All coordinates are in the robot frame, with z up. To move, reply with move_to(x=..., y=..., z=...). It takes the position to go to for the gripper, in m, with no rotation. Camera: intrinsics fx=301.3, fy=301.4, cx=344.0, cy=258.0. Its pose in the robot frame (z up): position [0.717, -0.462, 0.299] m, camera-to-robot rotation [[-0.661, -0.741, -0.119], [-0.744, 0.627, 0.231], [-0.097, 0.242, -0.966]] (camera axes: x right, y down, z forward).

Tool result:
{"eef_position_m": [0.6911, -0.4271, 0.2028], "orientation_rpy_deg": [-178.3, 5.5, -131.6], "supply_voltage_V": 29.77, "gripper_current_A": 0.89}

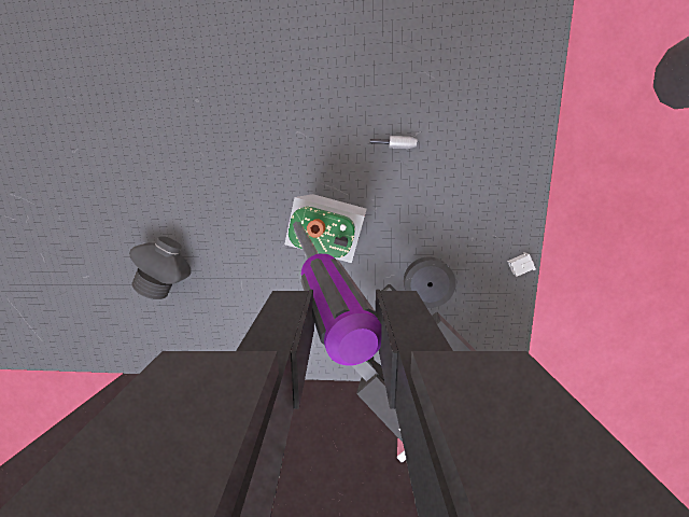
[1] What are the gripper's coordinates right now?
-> [0.6911, -0.4271, 0.2028]
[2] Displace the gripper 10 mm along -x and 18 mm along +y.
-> move_to(x=0.6811, y=-0.4091, z=0.2028)
